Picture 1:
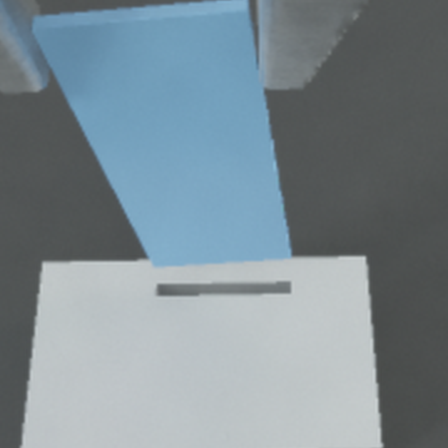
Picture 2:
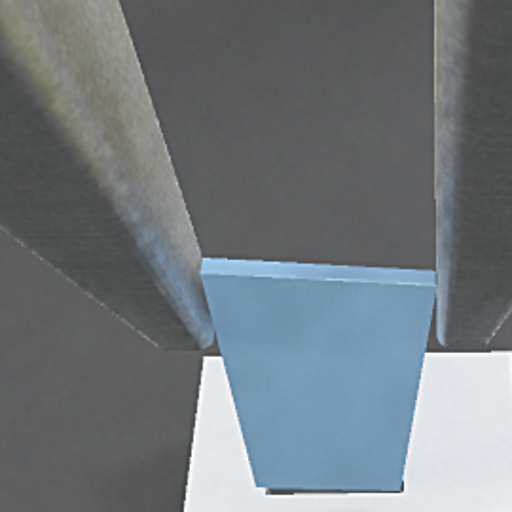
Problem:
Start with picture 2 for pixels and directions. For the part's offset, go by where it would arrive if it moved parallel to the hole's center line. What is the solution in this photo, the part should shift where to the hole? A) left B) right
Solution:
B
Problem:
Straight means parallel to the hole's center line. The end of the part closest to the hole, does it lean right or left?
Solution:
It leans left.
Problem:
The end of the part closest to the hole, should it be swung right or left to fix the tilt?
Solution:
It should be swung right.
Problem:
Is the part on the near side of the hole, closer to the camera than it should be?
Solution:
Yes
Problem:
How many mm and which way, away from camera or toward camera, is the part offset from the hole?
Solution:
3.4 mm toward the camera.
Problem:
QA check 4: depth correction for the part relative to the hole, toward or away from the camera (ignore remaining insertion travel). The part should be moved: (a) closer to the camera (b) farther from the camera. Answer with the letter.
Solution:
b
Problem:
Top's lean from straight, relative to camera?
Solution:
6° toward the camera.
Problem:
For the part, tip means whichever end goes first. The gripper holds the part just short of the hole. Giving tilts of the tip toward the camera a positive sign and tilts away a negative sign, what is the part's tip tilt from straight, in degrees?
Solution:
-6°
